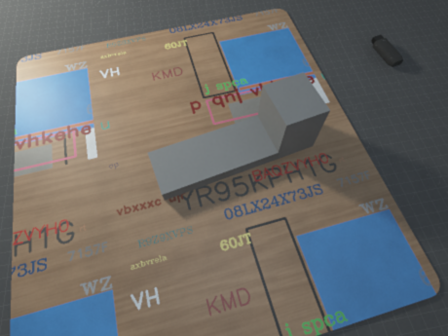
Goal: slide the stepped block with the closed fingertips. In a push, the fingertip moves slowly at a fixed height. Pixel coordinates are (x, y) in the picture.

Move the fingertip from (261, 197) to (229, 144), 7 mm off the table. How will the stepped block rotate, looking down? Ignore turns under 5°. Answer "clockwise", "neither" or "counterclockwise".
clockwise

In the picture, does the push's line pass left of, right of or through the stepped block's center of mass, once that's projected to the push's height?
Left of it

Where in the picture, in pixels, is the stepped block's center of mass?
(258, 133)

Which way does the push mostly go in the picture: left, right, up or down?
up
